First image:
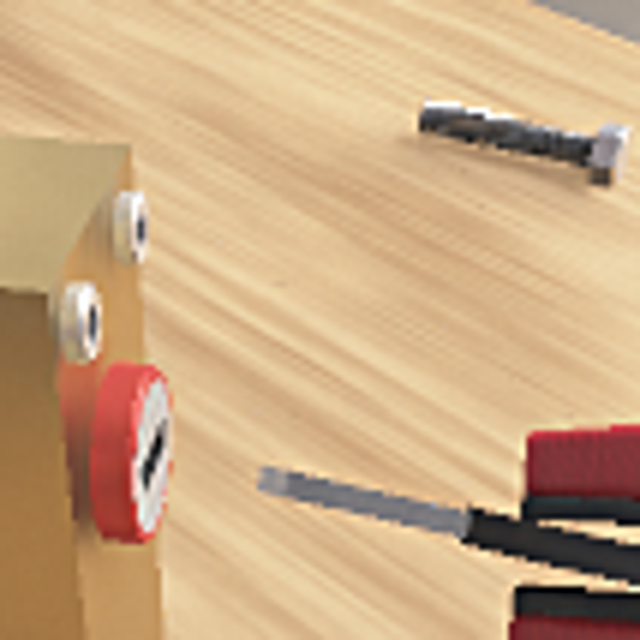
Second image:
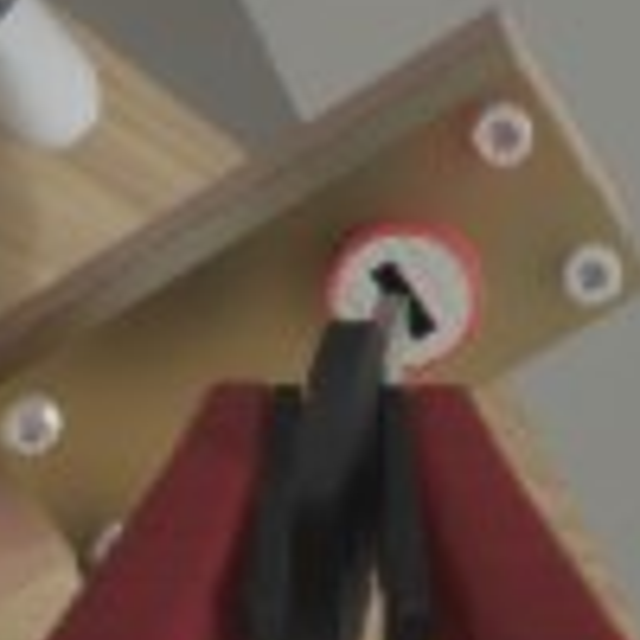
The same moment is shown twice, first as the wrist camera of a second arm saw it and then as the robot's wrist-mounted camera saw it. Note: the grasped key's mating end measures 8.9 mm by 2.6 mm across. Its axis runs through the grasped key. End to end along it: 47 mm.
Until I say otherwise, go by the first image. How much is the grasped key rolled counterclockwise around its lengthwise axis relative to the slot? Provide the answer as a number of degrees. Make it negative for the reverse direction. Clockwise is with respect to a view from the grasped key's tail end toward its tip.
-33
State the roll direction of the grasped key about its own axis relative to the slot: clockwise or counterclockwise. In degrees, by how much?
clockwise, 33°
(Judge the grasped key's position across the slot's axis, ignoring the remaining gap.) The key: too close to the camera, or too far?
Too close
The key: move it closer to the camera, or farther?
Farther
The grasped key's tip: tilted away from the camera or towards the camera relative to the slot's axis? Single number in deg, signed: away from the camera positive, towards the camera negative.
-4
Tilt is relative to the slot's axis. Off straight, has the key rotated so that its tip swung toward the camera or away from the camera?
Toward the camera
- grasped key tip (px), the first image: (260, 477)
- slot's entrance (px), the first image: (152, 457)
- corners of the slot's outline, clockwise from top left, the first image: (162, 417), (164, 446), (142, 498), (140, 469)
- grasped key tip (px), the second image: (394, 324)
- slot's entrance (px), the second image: (403, 300)
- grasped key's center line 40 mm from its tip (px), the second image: (330, 533)
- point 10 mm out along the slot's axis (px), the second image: (402, 332)
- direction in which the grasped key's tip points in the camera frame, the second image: [0.14, -0.26, 0.96]
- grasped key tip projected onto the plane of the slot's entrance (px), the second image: (396, 289)
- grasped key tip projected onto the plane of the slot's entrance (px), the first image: (149, 465)
